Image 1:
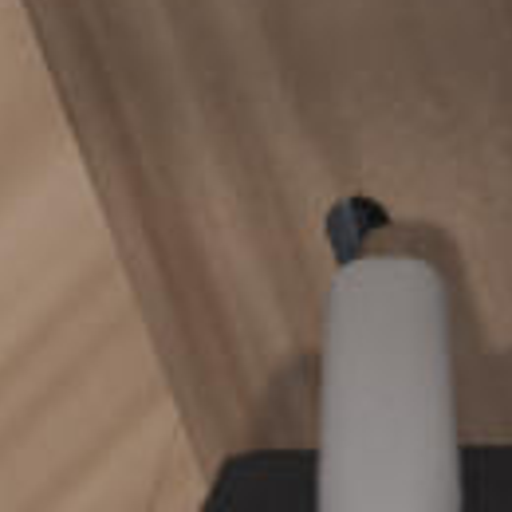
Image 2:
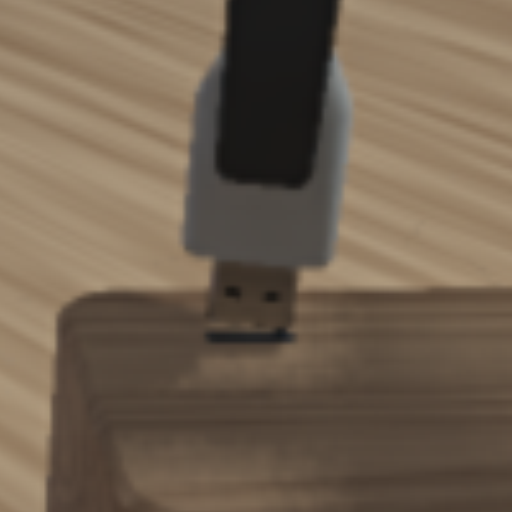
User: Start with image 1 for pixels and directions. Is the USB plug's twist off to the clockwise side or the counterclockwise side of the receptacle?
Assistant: clockwise
